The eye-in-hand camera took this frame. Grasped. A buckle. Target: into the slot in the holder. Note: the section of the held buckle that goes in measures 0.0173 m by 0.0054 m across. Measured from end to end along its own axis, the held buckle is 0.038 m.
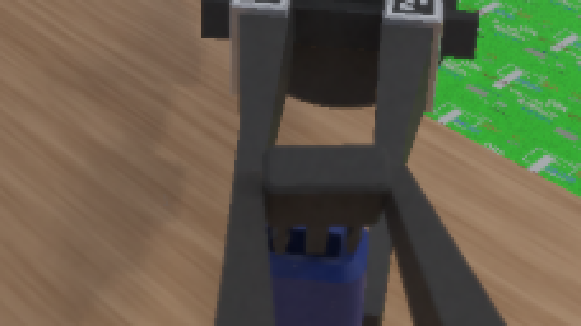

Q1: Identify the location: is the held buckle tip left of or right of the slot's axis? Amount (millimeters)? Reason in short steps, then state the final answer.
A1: Tip at (314, 240), slot at (295, 241)
Gap along the axis ≈ 1.1 mm
Pushed straight in, it lands at (314, 243)
Its miss has a component of 18.6 px right
Scale that way ≈ 5.1 px/mm
Offset = 18.6 / 5.1 = 3.6 mm
So: 3.6 mm right
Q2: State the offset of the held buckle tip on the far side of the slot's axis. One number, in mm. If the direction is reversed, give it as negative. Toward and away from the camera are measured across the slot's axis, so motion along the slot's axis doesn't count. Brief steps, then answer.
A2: Tip at (314, 240), slot at (295, 241)
Gap along the axis ≈ 1.1 mm
Pushed straight in, it lands at (314, 243)
Its miss has a component of 1.8 px closer to the camera
Scale that way ≈ 4.32 px/mm
Offset = 1.8 / 4.32 = 0.4 mm
So: -0.4
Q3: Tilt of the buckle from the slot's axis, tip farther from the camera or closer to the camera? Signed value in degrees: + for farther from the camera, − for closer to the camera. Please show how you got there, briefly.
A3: If it were straight, the buckle would be seen about 35° from end-on
It's seen about 18° from end-on
Its tail end leans 35 - 18 = 17° closer to the camera, so its tip points farther from the camera
So: 17
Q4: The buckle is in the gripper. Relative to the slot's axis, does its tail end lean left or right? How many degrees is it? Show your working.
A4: Tip at (314, 240)
30 mm back along its center line: (324, 184)
If it were straight, that would be at (317, 140)
The difference has a component of 7.1 px right
At about 5.73 px/mm, that's 7.1 / 5.73 = 1.2 mm
Its tail end leans asin(1.2 / 30) = 2° that way, so its tip points left
So: 2 degrees right
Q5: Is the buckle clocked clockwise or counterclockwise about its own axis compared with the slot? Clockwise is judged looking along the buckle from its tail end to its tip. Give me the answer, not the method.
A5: Counterclockwise
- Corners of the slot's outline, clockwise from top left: (253, 224), (342, 233), (340, 259), (248, 250)
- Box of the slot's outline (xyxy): [248, 224, 342, 259]
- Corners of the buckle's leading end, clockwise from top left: (274, 227), (353, 226), (355, 253), (275, 255)
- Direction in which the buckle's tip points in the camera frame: [-0.02, 0.54, 0.84]
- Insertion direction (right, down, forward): [0.01, 0.76, 0.65]
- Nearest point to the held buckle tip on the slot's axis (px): (295, 238)
